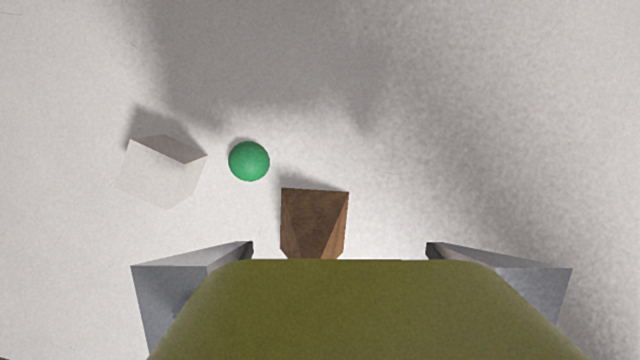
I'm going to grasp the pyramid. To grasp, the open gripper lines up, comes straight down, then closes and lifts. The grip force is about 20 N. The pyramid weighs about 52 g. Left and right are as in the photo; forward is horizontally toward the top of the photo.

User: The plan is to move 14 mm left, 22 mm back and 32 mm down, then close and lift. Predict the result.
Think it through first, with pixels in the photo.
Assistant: Open fingertips: (247, 251) and (381, 251)
Their height above the table: 49 mm
Way in: clear.
The fingers overlap it by 19 mm from their tips.
Width at the pads: 22 mm
Once gripped, the pads press on it about 20° from head-on.
Weight: about 52 g
Center of mass: (312, 232), 1 mm horizontally from the middle of where it's gripped
The pads can hold that.
Answer: It's held firmly, and lifts cleanly.
